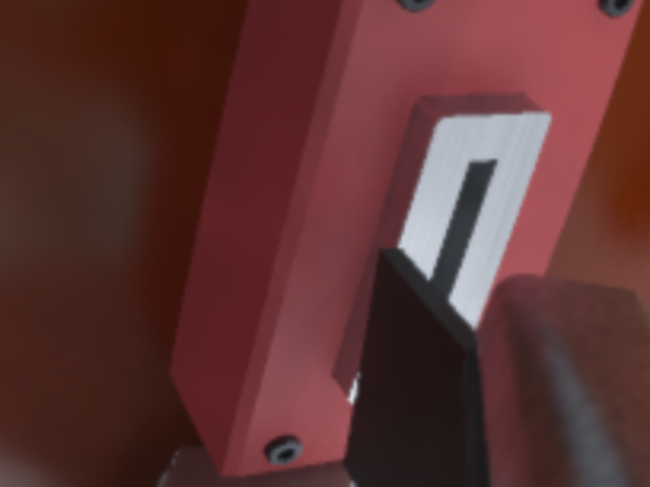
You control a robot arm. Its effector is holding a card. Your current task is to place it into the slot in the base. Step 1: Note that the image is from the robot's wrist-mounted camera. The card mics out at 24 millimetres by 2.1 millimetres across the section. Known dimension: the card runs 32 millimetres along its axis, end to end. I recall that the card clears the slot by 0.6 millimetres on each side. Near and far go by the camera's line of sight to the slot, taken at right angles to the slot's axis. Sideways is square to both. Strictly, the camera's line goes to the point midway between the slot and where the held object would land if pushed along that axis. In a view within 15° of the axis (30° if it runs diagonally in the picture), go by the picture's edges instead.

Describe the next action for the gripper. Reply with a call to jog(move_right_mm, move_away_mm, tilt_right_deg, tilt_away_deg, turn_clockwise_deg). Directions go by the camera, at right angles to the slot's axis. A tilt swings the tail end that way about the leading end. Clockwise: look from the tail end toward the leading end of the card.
jog(11.1, 0.3, 1, 18, 0)
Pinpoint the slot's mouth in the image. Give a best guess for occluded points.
x=447, y=269
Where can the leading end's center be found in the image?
x=370, y=362
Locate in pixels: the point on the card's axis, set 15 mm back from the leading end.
x=431, y=451
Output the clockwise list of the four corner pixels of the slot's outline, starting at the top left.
x=469, y=161, x=498, y=159, x=427, y=360, x=400, y=365
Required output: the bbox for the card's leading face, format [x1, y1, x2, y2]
[342, 247, 401, 463]
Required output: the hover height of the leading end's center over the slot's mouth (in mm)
3.9 mm
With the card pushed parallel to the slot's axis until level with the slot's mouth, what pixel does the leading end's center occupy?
x=351, y=335
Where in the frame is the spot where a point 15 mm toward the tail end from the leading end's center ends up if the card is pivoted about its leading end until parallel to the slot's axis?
x=459, y=475
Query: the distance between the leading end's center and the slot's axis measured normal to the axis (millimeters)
11.1 mm
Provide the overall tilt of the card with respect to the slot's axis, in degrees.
18°
